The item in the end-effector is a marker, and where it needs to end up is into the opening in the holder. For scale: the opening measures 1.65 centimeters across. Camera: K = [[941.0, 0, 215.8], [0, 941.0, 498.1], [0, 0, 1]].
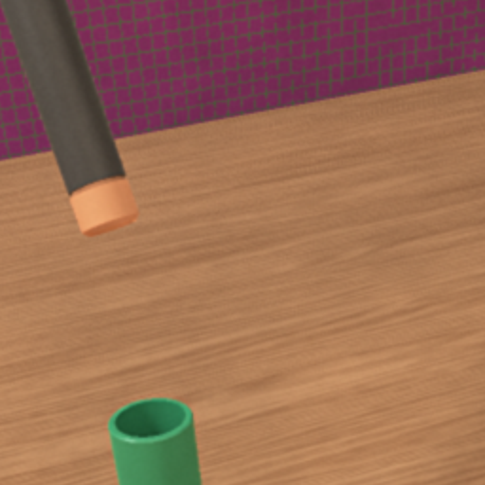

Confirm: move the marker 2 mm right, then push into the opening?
No. Swing the marker's back end 10.4 degrees right and 22.9 degrees closer to the camera, pivoting on its leading end. Then make that move, and slide it straight in.
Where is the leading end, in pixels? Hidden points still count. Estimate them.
(112, 228)
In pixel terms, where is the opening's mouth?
(150, 418)
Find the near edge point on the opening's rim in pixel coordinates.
(153, 436)
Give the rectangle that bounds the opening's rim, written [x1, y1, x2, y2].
[114, 400, 185, 437]
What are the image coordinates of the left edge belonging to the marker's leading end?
(88, 236)
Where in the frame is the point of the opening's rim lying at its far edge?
(147, 401)
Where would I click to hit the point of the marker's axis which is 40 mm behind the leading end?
(41, 24)
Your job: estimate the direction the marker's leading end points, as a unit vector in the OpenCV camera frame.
[0.32, 0.92, 0.22]
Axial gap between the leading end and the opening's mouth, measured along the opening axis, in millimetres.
45 mm
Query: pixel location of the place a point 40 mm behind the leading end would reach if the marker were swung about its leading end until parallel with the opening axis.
(76, 8)
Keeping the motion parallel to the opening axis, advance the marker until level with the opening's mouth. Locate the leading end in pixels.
(144, 421)
